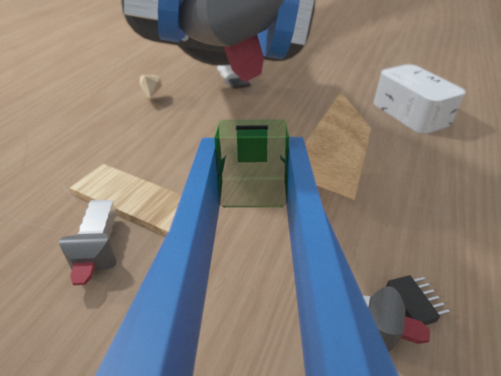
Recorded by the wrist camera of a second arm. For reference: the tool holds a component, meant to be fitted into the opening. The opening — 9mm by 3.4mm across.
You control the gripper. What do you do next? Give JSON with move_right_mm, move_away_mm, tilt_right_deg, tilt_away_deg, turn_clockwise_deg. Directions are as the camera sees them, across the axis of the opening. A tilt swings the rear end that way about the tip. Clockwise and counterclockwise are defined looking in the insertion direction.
{"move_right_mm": -0.3, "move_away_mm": 3.7, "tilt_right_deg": 16, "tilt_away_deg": 5, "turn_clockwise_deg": 33}

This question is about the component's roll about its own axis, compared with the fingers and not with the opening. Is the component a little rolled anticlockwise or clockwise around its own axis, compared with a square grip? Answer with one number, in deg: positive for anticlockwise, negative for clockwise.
28

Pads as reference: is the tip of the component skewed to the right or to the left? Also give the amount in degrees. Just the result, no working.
right, 27 degrees
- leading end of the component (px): (252,77)
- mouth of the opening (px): (252,127)
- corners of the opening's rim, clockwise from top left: (237,125), (267,125), (267,129), (236,129)
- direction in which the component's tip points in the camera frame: [0.30, 0.79, 0.53]
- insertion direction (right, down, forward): [0.02, 0.88, 0.48]
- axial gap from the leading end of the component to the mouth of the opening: 15.1 mm
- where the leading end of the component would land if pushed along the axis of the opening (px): (253,131)
